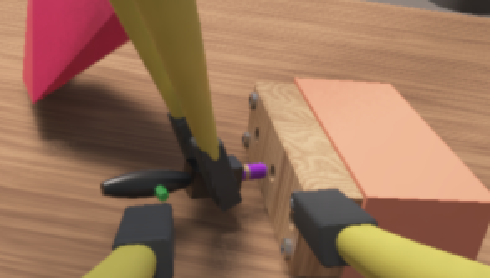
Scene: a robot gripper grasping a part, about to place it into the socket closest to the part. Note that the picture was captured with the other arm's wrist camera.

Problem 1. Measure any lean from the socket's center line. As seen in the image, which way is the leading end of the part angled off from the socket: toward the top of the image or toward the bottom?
top

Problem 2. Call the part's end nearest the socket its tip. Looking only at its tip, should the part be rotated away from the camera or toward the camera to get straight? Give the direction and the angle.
Toward the camera, 16.3°

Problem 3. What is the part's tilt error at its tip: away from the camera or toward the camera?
The tip is off by 16.3° away from the camera.

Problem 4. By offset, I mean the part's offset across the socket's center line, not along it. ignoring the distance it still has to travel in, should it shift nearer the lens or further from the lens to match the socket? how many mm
nearer the lens, 7.8 mm

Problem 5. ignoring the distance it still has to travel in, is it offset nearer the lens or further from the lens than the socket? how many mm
further from the lens, 7.8 mm
